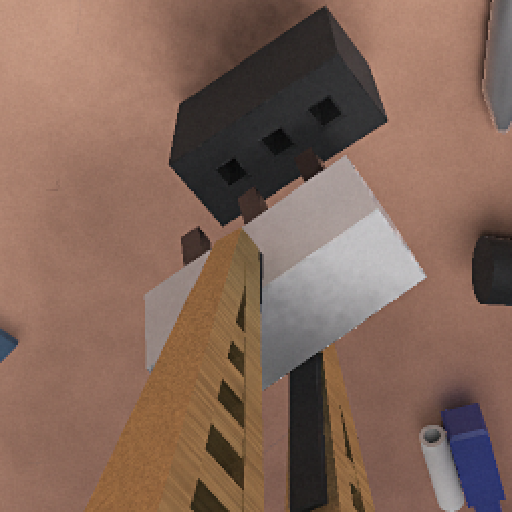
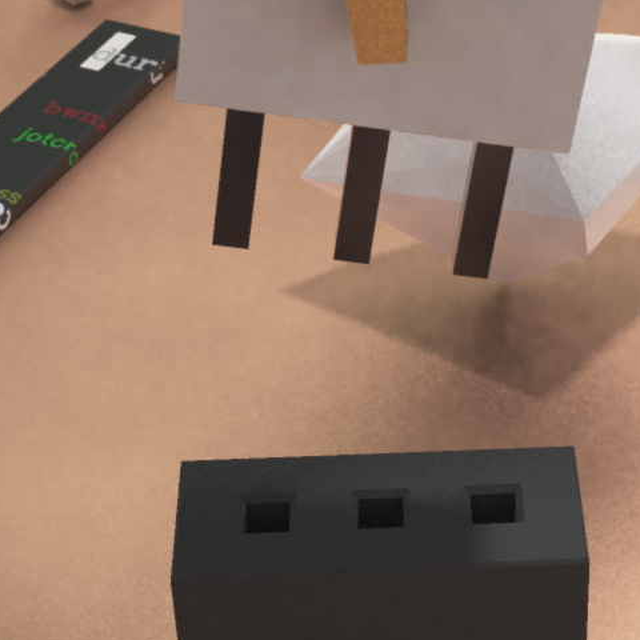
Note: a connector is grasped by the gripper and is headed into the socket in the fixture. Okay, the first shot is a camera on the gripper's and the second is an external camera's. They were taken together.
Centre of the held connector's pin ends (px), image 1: (251, 199)
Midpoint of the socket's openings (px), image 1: (277, 143)
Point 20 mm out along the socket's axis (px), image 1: (281, 195)
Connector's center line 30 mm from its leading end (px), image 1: (280, 296)
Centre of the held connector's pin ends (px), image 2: (351, 251)
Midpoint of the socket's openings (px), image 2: (380, 508)
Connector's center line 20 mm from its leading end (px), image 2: (378, 81)
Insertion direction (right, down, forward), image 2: [-0.03, 0.80, 0.60]
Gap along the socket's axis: 28.5 mm
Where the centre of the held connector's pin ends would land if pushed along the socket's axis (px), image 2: (361, 467)
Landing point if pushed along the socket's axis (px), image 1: (251, 125)
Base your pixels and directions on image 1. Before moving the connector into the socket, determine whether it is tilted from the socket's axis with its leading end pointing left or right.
Left
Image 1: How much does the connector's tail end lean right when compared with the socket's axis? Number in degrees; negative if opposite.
8
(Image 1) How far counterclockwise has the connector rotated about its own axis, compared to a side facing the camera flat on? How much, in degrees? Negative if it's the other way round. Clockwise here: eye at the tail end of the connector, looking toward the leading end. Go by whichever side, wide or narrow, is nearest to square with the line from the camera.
19
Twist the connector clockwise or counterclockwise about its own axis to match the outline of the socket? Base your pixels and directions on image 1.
Counterclockwise
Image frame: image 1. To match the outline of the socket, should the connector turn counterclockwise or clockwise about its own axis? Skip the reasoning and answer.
Counterclockwise
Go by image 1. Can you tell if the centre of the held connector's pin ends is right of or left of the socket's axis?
Left
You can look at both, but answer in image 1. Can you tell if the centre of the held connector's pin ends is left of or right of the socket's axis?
Left
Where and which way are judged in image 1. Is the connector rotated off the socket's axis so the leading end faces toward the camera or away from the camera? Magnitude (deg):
Away, 5°
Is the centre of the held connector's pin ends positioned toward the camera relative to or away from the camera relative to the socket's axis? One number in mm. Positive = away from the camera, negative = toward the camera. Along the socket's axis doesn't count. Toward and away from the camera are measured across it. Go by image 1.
-4.5
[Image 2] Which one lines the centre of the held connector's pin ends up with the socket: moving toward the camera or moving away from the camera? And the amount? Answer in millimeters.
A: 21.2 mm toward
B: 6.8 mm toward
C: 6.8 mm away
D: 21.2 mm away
B
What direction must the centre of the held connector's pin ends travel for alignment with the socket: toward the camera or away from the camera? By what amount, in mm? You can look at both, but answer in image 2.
Toward, 6.8 mm
